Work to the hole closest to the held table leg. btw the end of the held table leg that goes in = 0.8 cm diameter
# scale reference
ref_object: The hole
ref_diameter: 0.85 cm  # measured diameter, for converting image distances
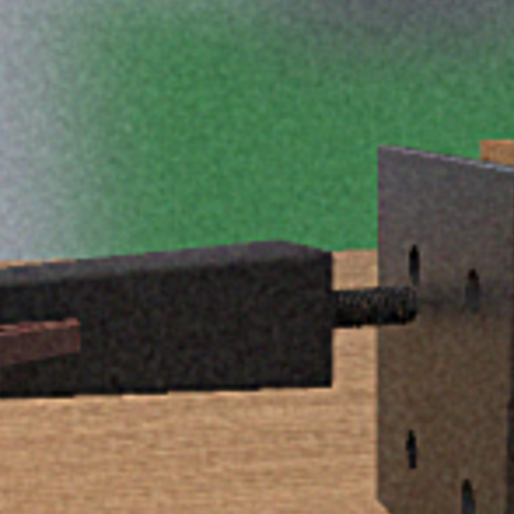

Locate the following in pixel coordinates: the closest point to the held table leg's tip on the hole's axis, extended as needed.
(409, 265)
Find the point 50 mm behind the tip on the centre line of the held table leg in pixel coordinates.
(174, 320)
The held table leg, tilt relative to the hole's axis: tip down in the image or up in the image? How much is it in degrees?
Up, 1.5 deg
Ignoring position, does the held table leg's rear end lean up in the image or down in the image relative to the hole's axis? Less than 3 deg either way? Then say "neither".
neither
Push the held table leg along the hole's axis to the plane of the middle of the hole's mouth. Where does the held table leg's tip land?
(414, 304)
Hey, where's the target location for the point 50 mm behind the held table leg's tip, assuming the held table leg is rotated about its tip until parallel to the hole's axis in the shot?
(159, 313)
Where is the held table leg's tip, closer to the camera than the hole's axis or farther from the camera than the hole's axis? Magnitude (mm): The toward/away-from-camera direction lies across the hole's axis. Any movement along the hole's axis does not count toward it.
Unclear from this view: probably between 1 mm closer and 10 mm farther. I'd look again from closer, or from another side.
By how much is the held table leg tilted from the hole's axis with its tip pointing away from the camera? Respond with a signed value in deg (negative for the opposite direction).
+14.4
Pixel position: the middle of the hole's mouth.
(414, 265)
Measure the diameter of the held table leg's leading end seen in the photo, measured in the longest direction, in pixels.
38 px
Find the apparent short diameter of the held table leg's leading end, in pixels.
19 px
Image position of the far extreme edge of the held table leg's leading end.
(399, 304)
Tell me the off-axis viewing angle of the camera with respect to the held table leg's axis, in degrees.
60.4 deg
